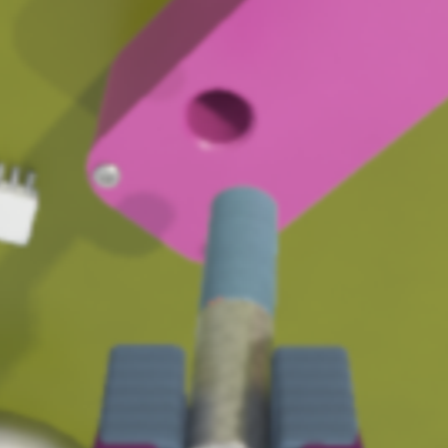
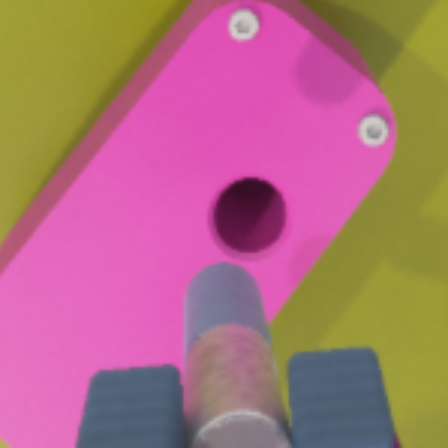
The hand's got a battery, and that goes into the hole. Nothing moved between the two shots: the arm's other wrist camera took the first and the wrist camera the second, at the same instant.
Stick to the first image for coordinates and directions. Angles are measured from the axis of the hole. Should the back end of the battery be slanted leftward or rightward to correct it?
It should be slanted rightward.
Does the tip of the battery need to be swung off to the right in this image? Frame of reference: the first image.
No.
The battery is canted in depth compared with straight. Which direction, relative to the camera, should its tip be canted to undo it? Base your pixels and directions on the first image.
Away from the camera
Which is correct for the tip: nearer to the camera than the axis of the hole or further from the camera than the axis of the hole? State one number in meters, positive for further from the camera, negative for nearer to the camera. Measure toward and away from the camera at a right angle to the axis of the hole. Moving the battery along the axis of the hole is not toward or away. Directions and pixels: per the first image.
-0.0011
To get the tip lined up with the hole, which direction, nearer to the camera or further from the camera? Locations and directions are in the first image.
Further
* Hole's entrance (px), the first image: (218, 120)
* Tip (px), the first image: (243, 208)
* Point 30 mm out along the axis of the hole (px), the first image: (212, 231)
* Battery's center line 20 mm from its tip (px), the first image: (236, 311)
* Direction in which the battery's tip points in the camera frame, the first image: [0.06, -0.65, 0.76]
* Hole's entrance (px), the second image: (250, 217)
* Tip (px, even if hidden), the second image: (222, 303)
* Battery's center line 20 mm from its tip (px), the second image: (229, 366)
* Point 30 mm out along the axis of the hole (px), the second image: (258, 308)
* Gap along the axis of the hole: 0.0257 m
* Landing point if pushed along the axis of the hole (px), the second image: (221, 226)
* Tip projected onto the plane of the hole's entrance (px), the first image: (245, 115)
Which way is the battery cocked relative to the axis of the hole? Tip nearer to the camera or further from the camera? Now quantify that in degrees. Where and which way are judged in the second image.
6° further
